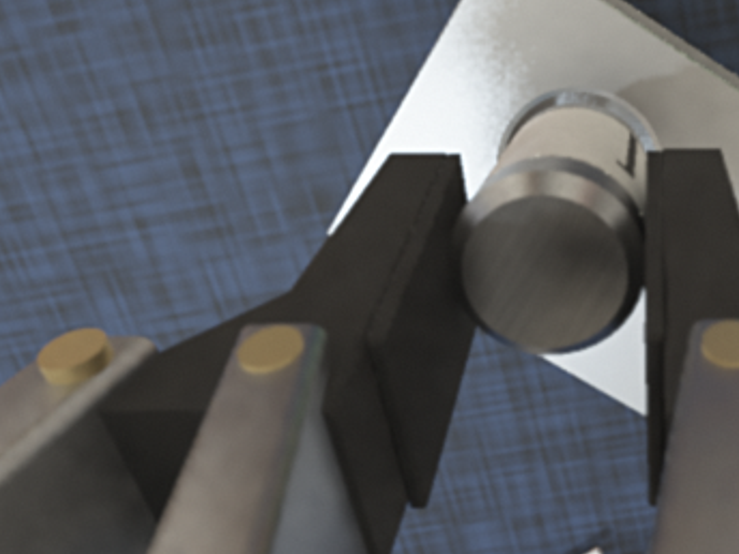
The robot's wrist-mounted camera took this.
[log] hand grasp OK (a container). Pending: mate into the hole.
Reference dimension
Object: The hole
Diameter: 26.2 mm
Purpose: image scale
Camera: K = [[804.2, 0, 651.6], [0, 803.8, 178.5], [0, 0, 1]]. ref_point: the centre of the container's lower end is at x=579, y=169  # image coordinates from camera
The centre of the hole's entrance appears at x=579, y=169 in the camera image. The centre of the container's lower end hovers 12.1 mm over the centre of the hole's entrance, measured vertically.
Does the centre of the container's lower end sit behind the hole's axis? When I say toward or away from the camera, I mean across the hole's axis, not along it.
no
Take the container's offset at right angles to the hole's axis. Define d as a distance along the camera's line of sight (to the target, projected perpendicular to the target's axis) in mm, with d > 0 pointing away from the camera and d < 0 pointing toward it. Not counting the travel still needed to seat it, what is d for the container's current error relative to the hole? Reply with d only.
-3.7
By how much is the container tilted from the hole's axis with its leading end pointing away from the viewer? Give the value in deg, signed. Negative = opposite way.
0
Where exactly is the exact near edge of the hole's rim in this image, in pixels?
x=603, y=97
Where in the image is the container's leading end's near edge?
x=596, y=116
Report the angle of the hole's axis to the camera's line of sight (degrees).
17°
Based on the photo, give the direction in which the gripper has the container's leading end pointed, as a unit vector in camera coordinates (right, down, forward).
[0.00, -0.29, 0.96]
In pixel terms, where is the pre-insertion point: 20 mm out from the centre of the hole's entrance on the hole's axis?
x=567, y=208
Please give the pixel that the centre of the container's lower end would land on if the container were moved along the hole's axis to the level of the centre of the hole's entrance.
x=585, y=149
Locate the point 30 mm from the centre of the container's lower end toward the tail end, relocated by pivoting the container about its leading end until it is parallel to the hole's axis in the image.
x=555, y=240
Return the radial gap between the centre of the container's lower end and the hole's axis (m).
0.0037 m
